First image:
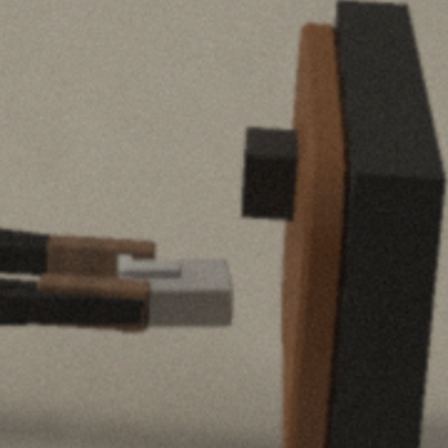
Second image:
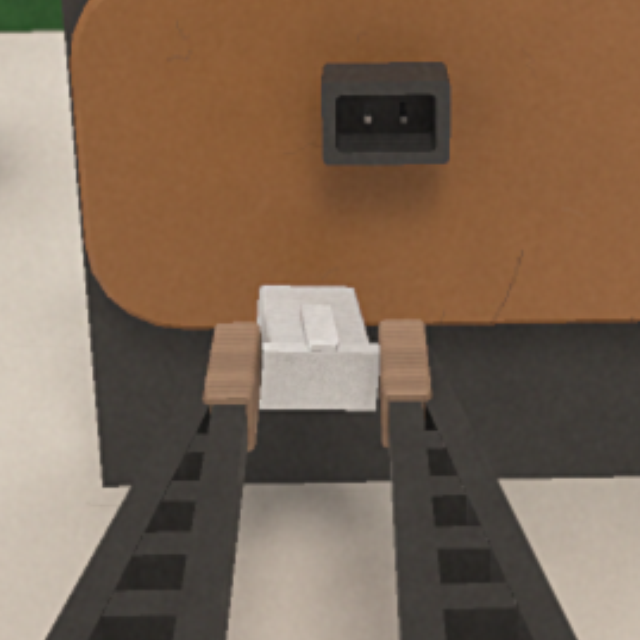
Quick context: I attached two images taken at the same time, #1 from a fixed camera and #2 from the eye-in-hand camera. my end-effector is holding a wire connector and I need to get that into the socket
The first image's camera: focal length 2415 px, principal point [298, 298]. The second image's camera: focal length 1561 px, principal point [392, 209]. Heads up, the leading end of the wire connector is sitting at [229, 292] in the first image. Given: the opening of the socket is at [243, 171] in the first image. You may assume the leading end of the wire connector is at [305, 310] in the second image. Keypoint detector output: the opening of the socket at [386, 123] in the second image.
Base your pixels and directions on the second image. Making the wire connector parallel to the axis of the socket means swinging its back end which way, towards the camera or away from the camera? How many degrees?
towards, 2 degrees
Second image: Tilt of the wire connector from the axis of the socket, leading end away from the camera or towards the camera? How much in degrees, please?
towards, 2 degrees
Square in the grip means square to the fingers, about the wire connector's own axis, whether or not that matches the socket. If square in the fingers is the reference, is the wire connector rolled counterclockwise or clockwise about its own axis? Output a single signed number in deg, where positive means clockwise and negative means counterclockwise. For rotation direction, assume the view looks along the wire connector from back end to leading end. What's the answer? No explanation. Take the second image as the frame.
6
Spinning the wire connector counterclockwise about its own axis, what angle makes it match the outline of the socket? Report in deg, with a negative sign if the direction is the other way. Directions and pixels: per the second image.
6
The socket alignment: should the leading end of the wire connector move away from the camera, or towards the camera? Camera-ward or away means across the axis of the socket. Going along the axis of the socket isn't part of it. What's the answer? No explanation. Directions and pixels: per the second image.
towards
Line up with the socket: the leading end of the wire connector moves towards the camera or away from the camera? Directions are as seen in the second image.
towards
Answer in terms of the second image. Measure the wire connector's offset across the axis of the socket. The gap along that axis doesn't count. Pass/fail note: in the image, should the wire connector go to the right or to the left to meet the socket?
To the right
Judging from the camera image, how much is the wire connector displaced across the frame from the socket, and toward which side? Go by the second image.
9.5 mm toward the left
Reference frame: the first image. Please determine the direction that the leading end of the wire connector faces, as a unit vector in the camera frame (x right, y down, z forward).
[0.99, -0.01, 0.13]
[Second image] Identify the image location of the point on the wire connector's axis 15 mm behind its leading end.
[318, 371]
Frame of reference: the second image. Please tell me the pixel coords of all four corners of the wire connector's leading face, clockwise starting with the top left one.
[259, 284], [354, 286], [350, 336], [256, 334]
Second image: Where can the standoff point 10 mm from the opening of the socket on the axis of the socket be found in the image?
[388, 152]
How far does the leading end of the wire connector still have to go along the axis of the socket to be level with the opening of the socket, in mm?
0.9 mm
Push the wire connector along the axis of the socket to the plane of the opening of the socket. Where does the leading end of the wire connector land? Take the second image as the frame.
[305, 307]
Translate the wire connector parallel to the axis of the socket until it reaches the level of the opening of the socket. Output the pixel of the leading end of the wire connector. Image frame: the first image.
[234, 292]
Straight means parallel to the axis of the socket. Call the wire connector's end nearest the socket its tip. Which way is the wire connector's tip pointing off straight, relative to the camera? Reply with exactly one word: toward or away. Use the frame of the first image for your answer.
away
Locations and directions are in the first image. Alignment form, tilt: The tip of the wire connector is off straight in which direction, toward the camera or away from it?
The tip is off straight by 6° away from the camera.
